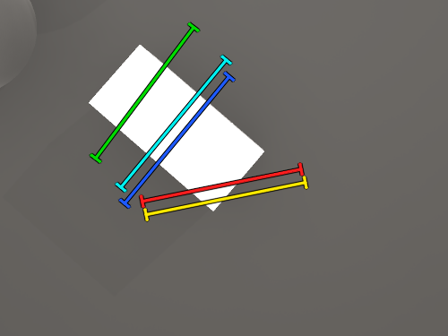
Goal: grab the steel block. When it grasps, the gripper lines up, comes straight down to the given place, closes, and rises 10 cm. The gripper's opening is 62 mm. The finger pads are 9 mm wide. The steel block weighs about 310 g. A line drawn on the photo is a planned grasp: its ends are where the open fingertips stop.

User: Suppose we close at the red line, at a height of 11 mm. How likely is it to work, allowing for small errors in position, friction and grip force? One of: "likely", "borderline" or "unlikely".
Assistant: unlikely
